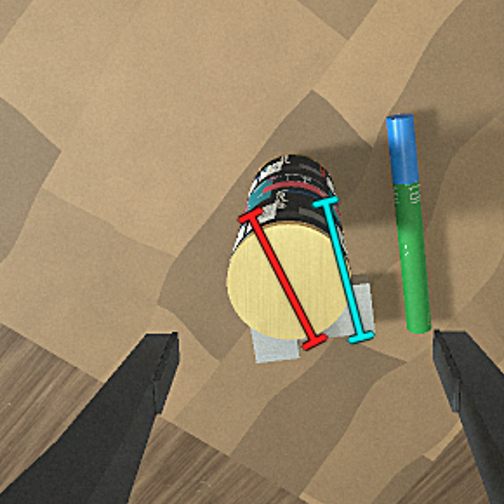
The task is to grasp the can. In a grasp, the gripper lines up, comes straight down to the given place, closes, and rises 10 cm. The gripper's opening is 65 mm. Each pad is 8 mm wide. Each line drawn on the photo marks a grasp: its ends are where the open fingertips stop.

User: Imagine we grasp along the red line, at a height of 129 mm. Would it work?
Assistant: Yes
